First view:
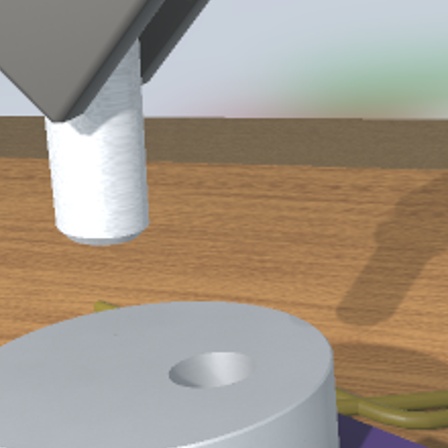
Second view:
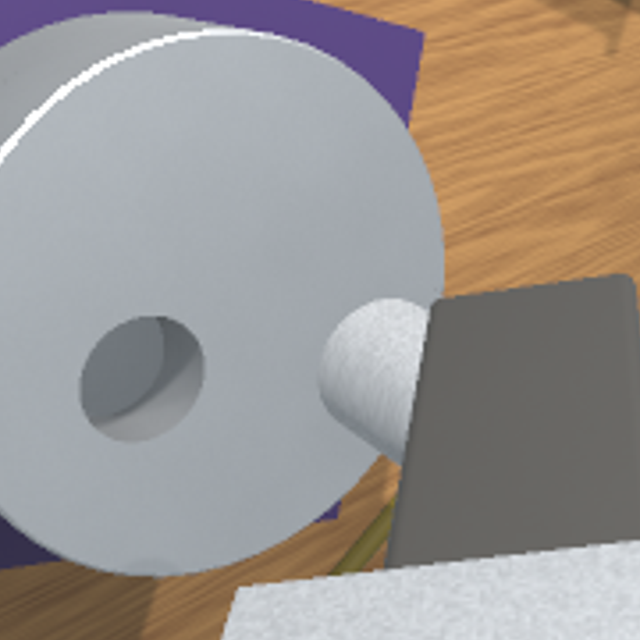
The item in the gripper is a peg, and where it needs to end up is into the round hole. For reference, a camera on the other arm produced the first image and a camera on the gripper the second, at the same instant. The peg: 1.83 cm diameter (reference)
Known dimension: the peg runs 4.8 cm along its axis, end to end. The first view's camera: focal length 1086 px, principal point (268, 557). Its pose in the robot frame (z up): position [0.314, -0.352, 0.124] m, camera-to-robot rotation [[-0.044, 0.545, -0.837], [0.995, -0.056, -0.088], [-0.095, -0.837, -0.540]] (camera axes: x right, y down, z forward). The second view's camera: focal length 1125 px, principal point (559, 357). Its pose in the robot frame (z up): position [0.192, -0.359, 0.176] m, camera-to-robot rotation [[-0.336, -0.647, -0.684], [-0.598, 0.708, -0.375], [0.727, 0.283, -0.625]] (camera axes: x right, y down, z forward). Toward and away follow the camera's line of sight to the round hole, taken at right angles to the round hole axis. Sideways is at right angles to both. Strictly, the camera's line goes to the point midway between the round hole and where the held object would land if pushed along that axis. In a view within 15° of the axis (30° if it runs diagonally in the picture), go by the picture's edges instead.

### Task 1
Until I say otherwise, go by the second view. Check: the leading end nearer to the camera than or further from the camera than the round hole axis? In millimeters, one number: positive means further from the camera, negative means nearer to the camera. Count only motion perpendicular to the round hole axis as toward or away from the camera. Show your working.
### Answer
The second view: leading end at (372, 360), round hole at (144, 379)
The first view: leading end at (103, 233), round hole at (212, 369)
Let g be the gap along the axis, d the offset away from the second view's camera, and s the offset downward in the second view
s ≈ -16.5 mm
In the second view it looks 22.5 mm out along the axis: 0.55 g + 0.83 d + 0.07 s = 22.5
In the first view it looks 29.3 mm out along the axis: 0.92 g + 0.38 d + 0.07 s = 29.3
Solving: g = 29.4 mm, d = 9.0 mm
Answer: 9.0
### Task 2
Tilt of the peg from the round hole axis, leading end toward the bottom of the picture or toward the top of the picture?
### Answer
up
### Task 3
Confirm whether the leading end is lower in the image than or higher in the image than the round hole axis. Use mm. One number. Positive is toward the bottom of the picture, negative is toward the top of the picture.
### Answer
-16.5
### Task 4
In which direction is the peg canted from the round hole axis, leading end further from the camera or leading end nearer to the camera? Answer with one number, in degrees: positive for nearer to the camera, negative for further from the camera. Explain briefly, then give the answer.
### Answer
If it were straight, the peg would be seen about 43° from end-on
It's seen about 39° from end-on
Its rear end leans 43 - 39 = 4° nearer to the camera, so its leading end points further from the camera
Answer: -4
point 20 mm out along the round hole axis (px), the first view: (200, 276)
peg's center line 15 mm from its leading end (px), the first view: (97, 155)
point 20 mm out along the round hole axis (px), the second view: (221, 425)
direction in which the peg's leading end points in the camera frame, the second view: [-0.65, -0.33, 0.68]
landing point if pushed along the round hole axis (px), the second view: (249, 304)
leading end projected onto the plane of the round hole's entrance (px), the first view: (128, 369)
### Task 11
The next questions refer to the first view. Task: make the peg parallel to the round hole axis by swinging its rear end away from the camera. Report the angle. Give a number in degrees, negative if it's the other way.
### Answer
3
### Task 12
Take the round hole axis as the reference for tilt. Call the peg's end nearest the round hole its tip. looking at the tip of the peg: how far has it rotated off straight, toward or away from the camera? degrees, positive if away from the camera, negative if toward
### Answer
+3°
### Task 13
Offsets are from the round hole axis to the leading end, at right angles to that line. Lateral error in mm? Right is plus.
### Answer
-17.7 mm
